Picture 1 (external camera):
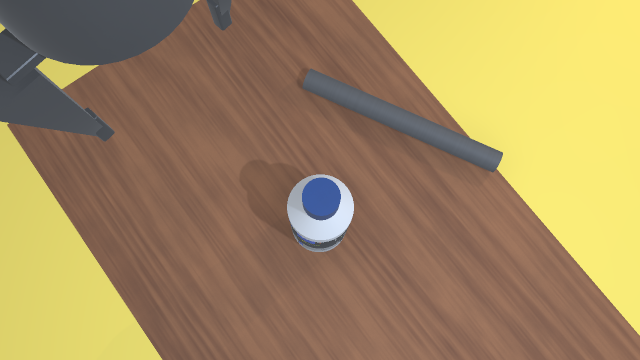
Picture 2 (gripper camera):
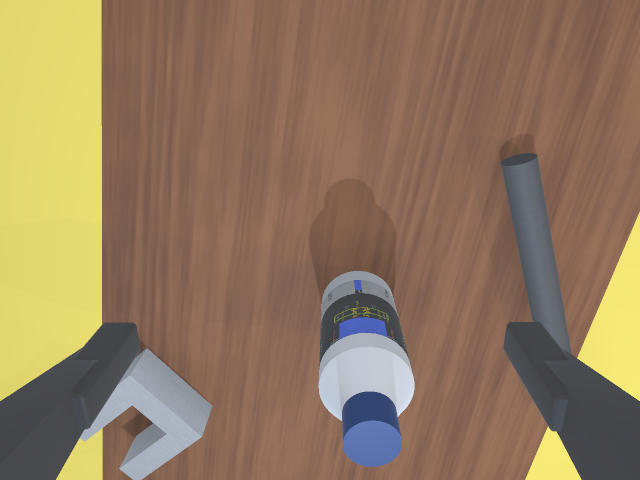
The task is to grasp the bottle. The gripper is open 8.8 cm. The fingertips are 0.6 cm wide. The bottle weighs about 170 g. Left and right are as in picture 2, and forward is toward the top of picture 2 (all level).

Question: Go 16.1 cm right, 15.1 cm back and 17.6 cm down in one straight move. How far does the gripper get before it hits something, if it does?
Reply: All the way
